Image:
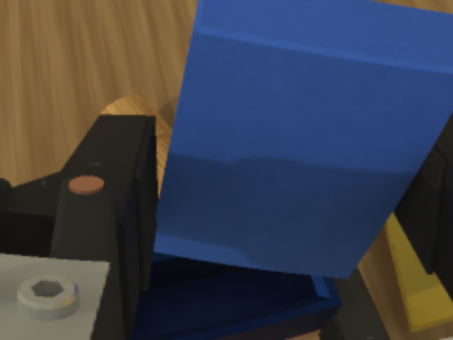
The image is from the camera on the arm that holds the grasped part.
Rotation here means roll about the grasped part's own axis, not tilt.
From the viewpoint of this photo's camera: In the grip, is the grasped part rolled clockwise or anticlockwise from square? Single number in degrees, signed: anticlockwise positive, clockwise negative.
-6
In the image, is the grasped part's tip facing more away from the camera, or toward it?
Away
